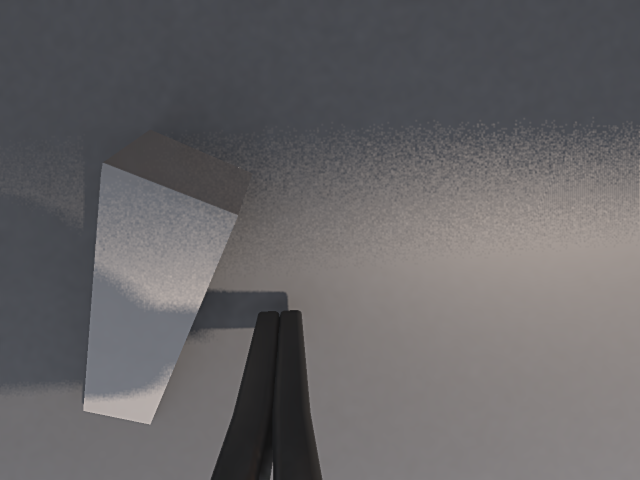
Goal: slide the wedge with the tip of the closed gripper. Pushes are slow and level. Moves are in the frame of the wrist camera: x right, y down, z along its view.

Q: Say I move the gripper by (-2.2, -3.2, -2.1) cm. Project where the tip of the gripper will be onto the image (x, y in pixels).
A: (171, 210)

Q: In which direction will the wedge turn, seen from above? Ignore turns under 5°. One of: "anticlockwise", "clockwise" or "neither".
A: anticlockwise

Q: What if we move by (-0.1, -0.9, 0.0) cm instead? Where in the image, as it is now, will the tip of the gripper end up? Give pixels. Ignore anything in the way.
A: (279, 297)

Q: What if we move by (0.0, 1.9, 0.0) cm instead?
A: (281, 398)

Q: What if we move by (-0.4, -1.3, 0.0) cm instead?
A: (265, 283)

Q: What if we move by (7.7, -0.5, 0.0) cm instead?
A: (554, 312)
